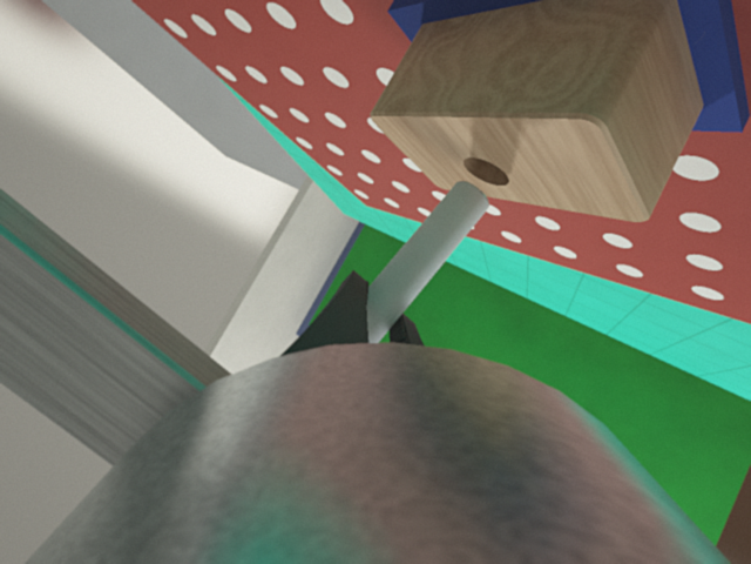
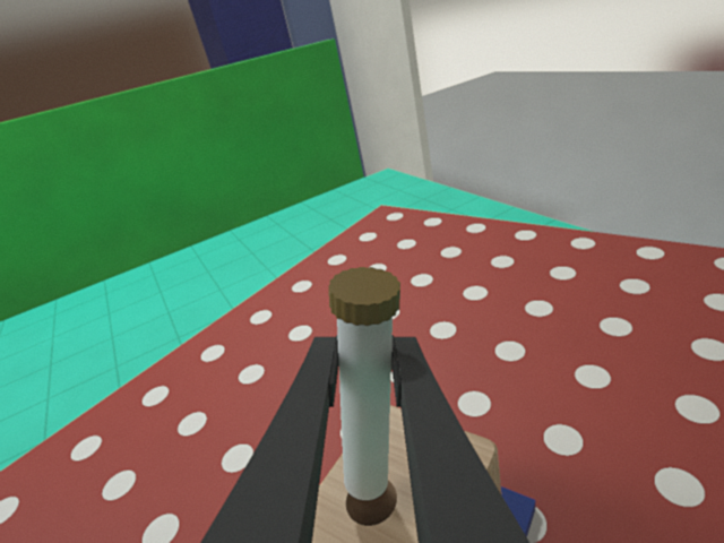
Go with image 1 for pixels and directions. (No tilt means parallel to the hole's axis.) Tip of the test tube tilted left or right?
Right
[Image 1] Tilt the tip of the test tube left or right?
Left
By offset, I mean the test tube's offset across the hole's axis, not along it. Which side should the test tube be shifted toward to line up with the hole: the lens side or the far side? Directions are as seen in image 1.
the lens side
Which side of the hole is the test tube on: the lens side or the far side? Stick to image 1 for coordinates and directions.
the far side
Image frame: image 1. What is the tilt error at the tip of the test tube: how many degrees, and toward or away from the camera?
2° away from the camera
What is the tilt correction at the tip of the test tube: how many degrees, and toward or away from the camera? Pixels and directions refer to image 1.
2° toward the camera
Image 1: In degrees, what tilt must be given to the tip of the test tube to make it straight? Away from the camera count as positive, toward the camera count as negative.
-2°
